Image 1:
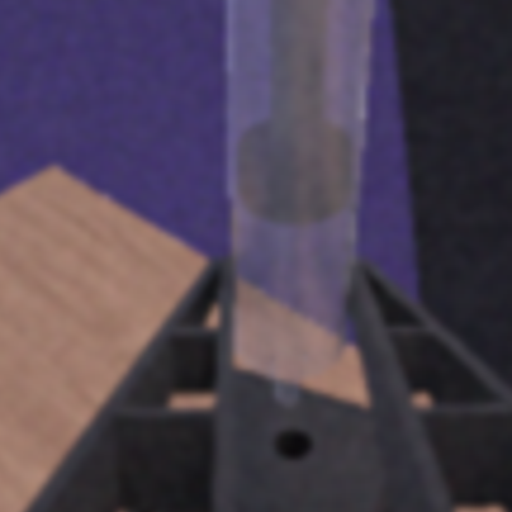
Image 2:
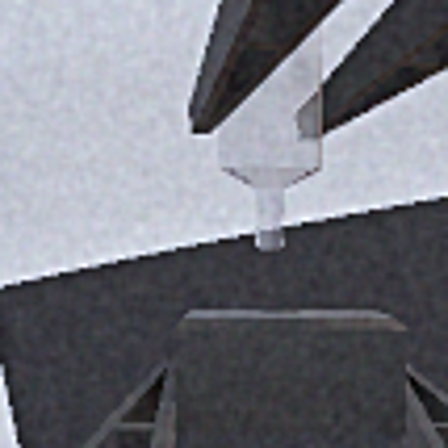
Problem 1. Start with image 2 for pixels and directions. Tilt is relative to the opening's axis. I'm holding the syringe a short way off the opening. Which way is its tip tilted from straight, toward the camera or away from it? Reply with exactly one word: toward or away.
away

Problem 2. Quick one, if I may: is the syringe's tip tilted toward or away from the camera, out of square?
Away

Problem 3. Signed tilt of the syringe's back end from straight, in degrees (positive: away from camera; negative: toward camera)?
-3°

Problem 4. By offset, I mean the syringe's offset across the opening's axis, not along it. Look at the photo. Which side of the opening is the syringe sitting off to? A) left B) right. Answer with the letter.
A

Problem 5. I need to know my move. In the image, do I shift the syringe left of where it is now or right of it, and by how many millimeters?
Right of it, 1.7 mm
